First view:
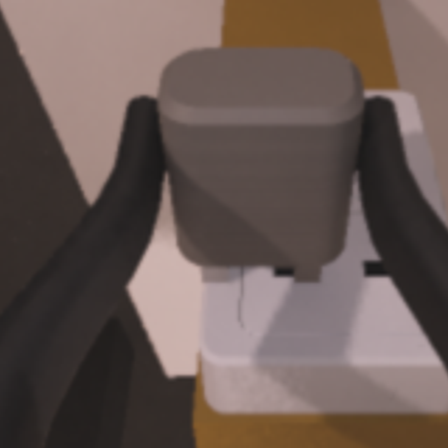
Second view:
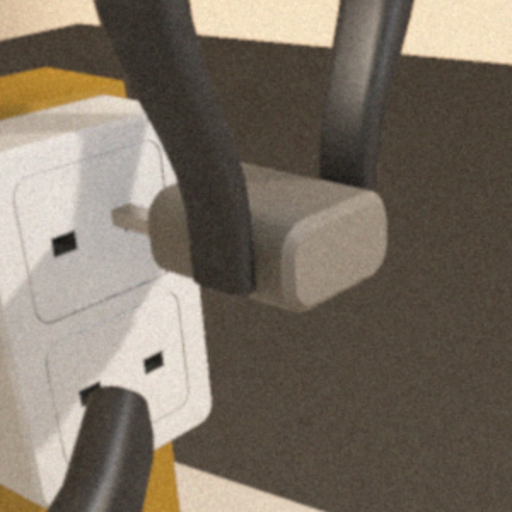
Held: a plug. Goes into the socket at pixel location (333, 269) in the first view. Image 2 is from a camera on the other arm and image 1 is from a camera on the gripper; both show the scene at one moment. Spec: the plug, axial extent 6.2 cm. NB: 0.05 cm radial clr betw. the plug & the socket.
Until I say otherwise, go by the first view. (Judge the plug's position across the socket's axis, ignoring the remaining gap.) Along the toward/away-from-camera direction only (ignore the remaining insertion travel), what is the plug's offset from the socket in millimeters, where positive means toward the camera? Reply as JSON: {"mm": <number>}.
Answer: {"mm": 4}
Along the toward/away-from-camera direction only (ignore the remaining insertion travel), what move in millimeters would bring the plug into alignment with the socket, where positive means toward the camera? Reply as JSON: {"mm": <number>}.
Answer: {"mm": -4}
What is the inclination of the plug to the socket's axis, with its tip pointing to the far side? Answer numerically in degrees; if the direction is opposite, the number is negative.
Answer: 0
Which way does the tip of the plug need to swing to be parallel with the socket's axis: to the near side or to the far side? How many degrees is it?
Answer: 0°
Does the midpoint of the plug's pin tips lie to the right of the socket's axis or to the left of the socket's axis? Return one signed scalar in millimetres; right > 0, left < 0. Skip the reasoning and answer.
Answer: -17
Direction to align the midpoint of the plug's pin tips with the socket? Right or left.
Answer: right
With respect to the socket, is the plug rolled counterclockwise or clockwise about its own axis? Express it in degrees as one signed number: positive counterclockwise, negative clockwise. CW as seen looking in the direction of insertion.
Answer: 0
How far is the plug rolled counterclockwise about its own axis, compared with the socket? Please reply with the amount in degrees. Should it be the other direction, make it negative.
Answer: 0
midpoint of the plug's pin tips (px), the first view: [261, 277]
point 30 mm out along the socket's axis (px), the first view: [343, 186]
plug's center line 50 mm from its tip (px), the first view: [261, 126]
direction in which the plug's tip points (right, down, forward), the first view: [0.00, 0.73, 0.68]
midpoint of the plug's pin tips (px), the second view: [152, 202]
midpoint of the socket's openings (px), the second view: [100, 230]
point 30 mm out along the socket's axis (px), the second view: [185, 256]
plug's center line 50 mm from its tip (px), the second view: [301, 241]
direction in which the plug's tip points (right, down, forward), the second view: [-0.80, -0.30, 0.53]
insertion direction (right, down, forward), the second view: [-0.80, -0.30, 0.53]
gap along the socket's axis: 0 mm
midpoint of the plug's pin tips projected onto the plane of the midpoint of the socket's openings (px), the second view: [152, 202]
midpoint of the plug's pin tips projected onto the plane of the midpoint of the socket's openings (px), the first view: [261, 277]
